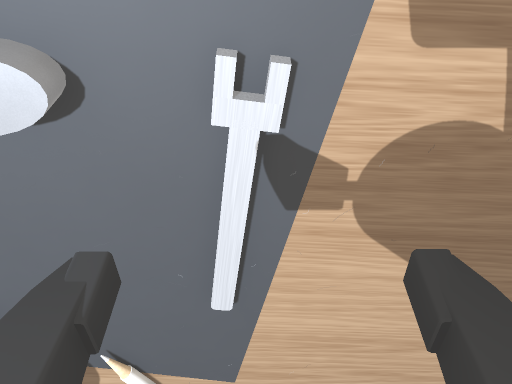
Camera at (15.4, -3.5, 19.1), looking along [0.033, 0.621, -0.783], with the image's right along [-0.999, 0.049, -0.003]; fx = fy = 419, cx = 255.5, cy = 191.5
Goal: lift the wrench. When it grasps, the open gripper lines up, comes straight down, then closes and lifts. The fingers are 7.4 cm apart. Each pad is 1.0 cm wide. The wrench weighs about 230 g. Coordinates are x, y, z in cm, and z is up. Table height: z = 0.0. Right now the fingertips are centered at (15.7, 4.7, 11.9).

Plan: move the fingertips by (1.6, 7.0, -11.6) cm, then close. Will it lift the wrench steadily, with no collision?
Yes

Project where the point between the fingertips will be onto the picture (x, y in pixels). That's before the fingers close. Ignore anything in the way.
(238, 196)
